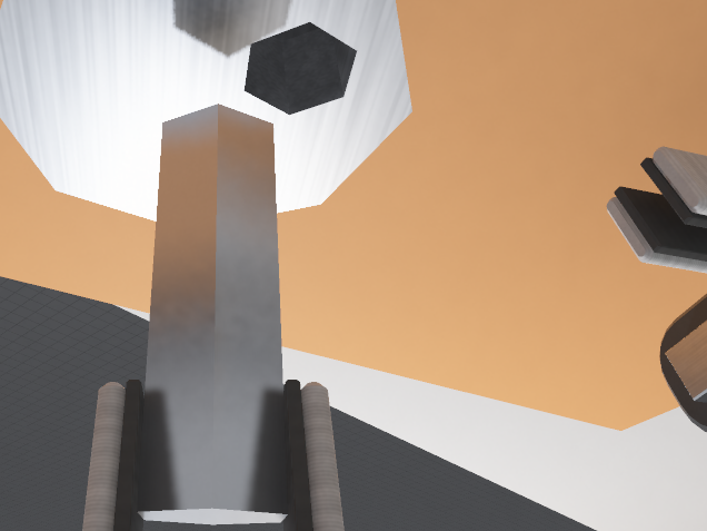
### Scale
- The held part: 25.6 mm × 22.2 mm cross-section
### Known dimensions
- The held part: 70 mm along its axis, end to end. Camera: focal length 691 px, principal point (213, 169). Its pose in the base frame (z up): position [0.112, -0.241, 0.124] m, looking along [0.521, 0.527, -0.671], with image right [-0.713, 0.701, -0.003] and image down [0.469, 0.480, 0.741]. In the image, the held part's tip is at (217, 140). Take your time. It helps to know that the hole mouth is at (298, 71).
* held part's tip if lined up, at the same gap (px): (305, 126)
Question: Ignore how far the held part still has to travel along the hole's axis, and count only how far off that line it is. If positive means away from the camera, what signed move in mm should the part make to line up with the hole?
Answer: -2.6 mm
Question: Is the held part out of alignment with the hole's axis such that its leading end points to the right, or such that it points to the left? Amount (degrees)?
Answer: right, 2 degrees
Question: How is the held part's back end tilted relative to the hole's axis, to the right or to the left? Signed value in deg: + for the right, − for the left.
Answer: -2
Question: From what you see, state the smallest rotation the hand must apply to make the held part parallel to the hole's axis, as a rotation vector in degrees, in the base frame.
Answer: [7, -8, 0]
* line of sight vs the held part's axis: 56 degrees
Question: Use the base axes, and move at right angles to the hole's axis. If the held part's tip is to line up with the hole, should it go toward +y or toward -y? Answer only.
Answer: +y
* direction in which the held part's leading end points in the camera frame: [0.02, -0.85, 0.53]
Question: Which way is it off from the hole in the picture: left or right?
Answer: Left
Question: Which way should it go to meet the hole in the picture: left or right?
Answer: Right
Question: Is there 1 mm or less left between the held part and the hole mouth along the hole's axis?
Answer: no
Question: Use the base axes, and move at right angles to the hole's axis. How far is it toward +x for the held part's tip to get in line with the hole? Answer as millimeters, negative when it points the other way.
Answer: -15.7
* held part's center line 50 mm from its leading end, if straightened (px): (218, 365)
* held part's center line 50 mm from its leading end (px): (214, 385)
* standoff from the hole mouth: 17.2 mm
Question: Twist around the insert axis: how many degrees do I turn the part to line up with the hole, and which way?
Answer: 4°, clockwise
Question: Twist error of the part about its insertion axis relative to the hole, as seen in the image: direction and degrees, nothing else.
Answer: counterclockwise 4°
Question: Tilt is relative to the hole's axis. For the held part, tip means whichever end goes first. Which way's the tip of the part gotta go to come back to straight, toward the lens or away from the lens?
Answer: Away
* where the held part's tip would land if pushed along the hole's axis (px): (217, 86)
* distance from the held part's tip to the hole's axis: 18.3 mm
